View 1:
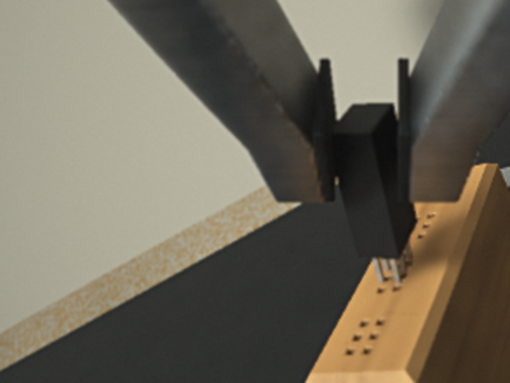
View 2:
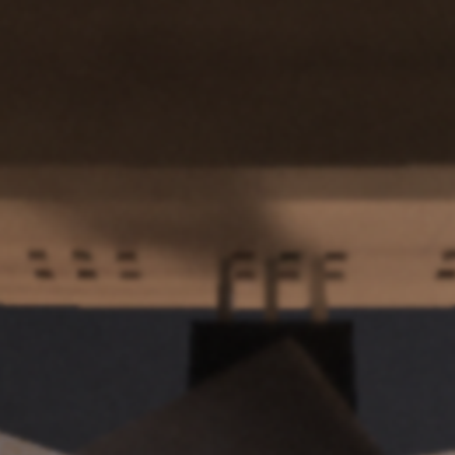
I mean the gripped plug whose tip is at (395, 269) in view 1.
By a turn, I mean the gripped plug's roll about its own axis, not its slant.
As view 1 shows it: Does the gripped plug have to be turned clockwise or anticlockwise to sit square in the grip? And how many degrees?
19° anticlockwise
